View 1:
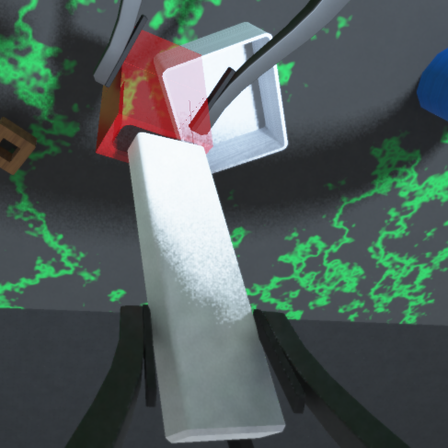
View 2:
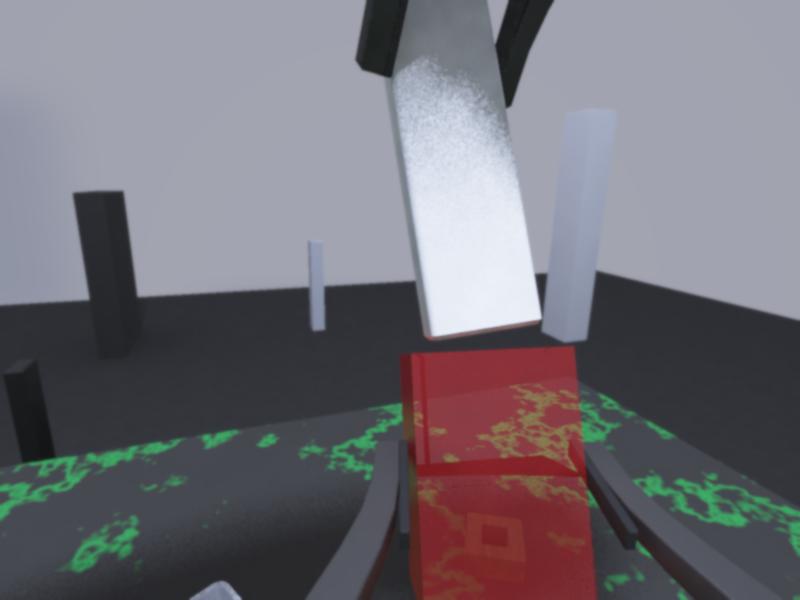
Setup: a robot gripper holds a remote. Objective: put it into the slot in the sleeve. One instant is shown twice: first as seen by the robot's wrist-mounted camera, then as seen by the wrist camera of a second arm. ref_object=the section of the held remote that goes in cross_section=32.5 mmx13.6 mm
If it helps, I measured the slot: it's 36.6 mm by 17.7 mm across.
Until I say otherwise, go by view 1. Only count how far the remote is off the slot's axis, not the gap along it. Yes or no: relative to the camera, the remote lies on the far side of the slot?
No
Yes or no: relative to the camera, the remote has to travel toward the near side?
No
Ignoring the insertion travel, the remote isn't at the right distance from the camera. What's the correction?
Move it farther from the camera.
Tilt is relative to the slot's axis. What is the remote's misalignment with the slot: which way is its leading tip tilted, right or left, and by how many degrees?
Left, 7.7 degrees
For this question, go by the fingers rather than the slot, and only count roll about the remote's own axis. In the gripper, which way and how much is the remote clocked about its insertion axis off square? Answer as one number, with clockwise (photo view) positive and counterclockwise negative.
21.2°
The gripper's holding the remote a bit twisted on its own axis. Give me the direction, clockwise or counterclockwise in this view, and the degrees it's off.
Clockwise, 21.2°
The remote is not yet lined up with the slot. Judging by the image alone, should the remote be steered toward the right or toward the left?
Toward the left
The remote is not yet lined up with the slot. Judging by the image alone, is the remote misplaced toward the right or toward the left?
Toward the right
